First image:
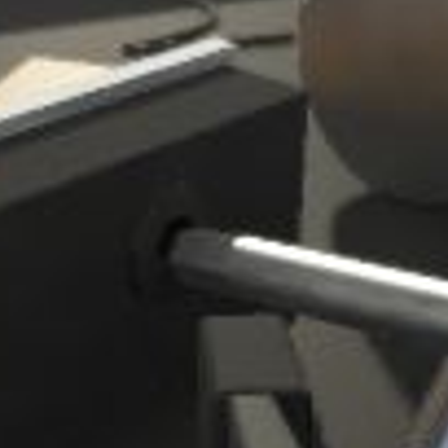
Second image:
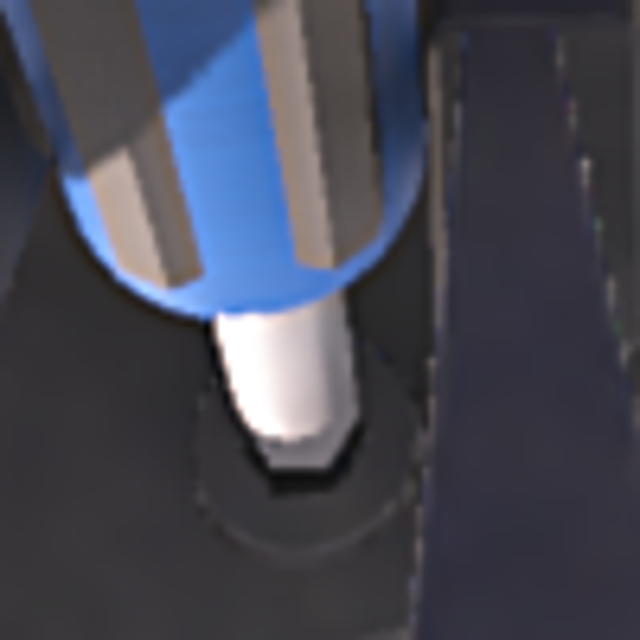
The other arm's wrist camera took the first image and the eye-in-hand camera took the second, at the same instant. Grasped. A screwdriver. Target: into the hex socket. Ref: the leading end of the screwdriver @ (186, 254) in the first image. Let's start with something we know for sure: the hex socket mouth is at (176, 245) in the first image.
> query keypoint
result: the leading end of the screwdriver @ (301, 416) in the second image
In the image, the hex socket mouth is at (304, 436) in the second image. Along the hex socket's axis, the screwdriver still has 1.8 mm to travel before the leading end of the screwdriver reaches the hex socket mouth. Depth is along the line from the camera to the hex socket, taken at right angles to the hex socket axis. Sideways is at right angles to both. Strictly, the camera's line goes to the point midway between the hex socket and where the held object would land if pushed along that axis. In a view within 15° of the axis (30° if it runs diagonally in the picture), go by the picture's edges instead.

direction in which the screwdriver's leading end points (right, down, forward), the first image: [-0.69, -0.09, 0.71]
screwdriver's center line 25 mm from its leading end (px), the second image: (280, 310)
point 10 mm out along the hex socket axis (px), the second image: (294, 374)
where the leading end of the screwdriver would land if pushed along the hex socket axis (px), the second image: (303, 427)
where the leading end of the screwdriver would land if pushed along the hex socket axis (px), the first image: (177, 249)

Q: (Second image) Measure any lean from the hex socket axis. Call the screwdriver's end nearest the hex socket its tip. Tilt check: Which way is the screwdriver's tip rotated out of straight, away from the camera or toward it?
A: The tip is rotated 9° away from the camera.

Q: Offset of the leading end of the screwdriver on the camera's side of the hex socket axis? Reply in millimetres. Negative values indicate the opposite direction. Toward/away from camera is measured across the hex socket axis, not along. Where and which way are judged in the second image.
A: -0.7

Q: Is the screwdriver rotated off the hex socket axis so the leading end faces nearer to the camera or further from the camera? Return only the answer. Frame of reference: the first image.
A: further

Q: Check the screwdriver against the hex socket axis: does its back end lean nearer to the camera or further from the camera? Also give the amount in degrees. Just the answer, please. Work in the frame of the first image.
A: 5° nearer
